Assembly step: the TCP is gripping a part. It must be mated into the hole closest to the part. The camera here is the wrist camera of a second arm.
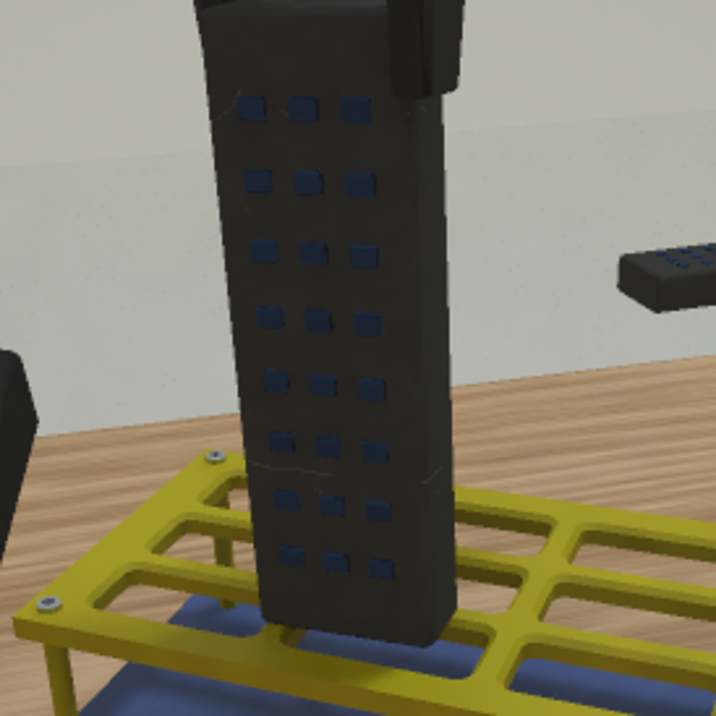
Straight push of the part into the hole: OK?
Not yet. Move the part 5.6 mm right and 6.0 mm towards the camera. Then guide it straight in.
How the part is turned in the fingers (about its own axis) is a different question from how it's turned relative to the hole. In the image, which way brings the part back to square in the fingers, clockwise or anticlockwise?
clockwise
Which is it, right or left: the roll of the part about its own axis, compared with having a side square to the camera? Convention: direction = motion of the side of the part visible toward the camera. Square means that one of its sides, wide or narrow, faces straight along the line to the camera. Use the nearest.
Left
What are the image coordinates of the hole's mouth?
[387, 635]
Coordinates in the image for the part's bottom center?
[359, 616]
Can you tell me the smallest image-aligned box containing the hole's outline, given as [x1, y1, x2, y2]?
[281, 596, 493, 678]
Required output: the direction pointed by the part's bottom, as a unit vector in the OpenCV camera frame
[0.05, 0.89, 0.44]
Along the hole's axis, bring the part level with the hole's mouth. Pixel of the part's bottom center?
[359, 620]
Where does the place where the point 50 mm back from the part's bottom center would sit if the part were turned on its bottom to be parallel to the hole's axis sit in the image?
[351, 386]
